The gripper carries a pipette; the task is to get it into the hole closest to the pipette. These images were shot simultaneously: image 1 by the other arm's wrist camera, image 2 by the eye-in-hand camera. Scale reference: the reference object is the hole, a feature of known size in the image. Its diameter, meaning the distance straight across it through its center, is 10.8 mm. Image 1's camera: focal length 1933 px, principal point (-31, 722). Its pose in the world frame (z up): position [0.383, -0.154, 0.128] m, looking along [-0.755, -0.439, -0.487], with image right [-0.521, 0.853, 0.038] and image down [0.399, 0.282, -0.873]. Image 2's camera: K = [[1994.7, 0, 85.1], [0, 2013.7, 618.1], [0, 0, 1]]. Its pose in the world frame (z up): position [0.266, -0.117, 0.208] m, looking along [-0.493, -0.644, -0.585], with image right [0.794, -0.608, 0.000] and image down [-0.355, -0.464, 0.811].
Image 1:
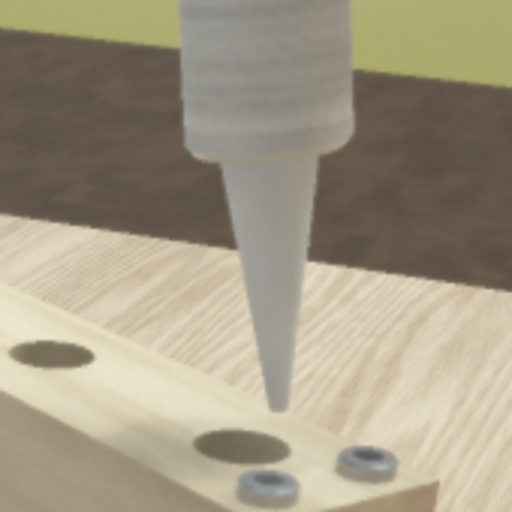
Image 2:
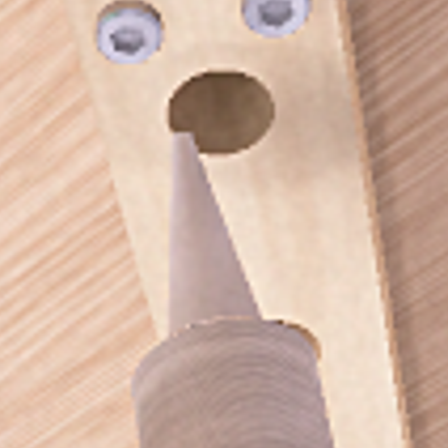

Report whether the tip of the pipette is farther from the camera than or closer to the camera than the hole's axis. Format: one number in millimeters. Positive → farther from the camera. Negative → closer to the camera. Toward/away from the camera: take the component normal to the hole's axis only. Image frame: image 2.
-0.5
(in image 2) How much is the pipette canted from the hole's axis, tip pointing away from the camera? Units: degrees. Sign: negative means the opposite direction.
-7
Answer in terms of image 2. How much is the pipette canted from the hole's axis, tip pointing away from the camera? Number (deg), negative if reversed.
-7
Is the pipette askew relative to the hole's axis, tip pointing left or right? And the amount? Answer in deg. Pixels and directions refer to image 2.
Left, 6°
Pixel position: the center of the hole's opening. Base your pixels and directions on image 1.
(242, 446)
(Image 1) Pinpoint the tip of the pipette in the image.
(278, 410)
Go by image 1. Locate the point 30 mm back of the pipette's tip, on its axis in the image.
(268, 126)
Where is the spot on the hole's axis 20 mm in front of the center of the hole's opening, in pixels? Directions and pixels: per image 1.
(262, 266)
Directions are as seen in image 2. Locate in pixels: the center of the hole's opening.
(220, 113)
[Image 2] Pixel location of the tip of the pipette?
(181, 139)
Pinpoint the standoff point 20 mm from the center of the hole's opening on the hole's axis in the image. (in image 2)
(228, 257)
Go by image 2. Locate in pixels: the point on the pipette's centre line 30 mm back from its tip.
(225, 388)
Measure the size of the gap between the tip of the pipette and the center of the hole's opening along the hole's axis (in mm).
3.9 mm
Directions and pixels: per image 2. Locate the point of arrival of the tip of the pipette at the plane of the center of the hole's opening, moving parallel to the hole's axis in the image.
(180, 112)
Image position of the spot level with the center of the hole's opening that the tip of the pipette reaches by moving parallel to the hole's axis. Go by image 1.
(274, 443)
